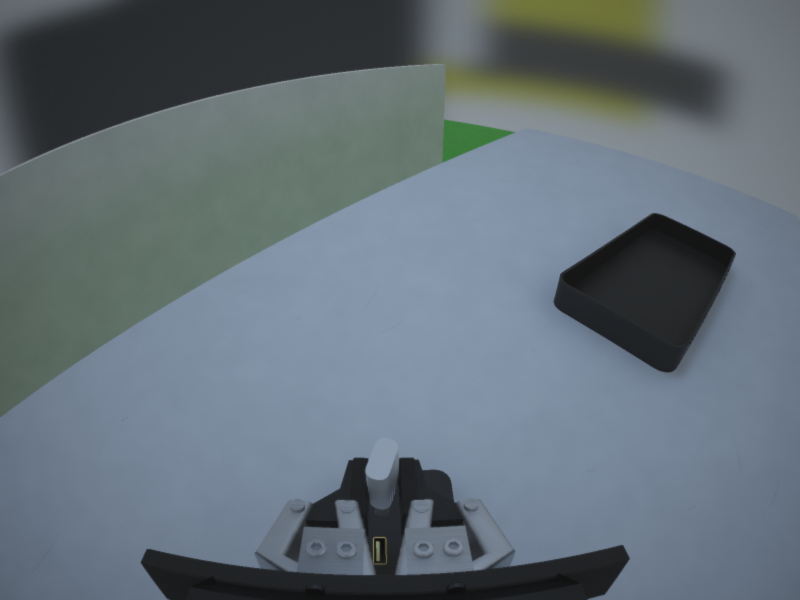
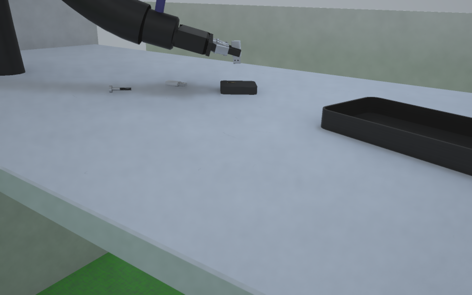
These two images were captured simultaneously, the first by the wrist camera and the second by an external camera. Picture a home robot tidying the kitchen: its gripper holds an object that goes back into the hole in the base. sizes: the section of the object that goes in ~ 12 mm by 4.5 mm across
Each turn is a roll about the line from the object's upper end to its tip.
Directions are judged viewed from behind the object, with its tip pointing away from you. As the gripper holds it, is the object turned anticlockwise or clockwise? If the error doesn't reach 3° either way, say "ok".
Clockwise
